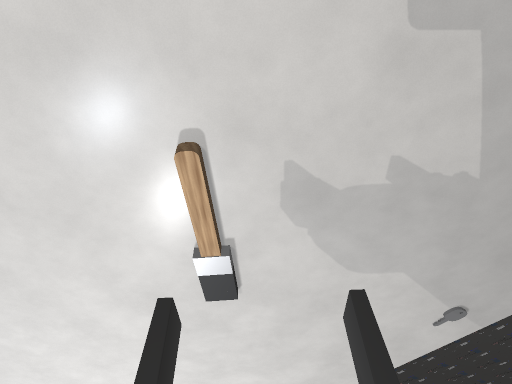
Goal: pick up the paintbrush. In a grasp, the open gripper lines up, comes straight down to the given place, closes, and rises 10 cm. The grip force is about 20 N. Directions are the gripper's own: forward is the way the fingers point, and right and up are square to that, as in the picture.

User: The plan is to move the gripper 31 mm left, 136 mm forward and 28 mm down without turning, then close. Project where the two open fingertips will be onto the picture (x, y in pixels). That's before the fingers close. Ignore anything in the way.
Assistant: [169, 158] and [252, 155]

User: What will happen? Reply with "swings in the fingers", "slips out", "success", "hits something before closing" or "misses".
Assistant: misses

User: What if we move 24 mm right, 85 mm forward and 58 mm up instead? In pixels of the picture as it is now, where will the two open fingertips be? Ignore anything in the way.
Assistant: [238, 53] and [375, 47]
